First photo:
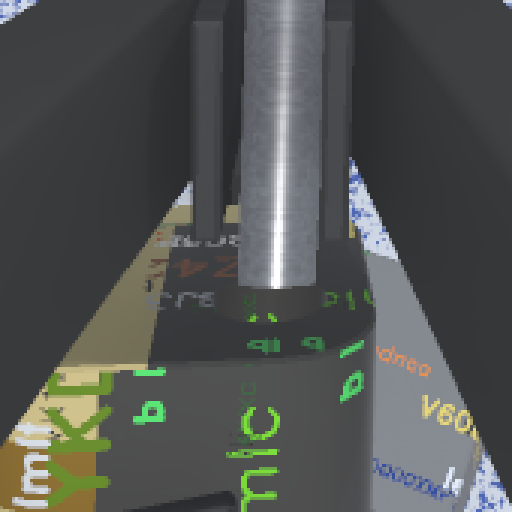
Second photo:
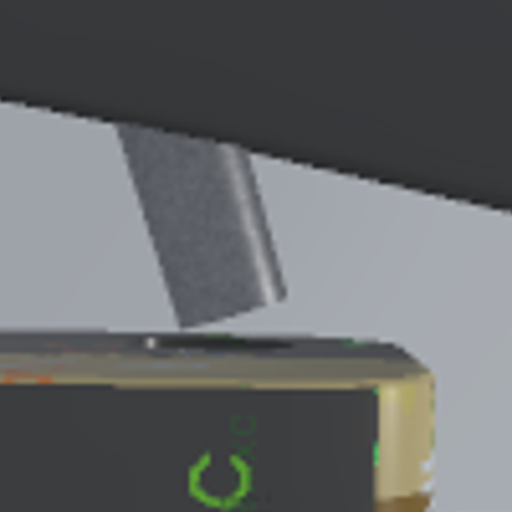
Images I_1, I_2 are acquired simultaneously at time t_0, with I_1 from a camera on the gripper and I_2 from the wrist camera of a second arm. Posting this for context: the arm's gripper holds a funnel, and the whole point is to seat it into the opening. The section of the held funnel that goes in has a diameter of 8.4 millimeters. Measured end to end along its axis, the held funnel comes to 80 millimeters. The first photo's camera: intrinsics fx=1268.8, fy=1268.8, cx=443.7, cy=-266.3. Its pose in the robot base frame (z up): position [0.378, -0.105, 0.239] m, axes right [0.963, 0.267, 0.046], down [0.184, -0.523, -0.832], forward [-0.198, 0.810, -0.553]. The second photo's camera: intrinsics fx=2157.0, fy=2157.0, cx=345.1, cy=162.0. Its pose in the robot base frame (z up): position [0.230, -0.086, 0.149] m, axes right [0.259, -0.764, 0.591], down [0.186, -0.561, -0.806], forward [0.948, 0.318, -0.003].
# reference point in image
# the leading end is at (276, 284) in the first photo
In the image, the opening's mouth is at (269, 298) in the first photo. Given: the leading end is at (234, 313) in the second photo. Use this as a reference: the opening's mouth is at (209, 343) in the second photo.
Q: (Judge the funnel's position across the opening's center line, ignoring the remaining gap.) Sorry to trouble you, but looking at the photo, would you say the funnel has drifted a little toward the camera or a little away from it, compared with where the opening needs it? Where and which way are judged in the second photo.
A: away
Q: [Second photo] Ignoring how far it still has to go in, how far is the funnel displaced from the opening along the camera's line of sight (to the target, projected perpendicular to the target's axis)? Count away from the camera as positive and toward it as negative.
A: +0.6 mm
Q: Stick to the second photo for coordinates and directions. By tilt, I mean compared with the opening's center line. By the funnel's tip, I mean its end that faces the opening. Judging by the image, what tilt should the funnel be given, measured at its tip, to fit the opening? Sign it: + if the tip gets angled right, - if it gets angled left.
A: -18°
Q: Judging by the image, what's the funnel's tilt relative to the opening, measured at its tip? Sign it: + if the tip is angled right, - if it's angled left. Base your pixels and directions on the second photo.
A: 18°
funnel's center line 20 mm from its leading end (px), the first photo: (285, 47)
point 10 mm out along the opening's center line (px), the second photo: (214, 174)
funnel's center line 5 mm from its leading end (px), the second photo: (210, 232)
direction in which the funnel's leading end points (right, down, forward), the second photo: [0.28, 0.96, -0.01]
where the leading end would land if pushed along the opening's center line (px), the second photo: (233, 343)
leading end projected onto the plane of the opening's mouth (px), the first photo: (276, 304)
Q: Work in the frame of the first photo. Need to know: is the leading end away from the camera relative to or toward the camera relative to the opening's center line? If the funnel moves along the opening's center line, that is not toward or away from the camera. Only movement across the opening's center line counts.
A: toward
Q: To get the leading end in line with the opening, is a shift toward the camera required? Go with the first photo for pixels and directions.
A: no
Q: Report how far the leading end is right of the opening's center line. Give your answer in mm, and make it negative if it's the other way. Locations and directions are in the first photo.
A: 0.6
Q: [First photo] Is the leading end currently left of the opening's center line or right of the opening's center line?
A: right
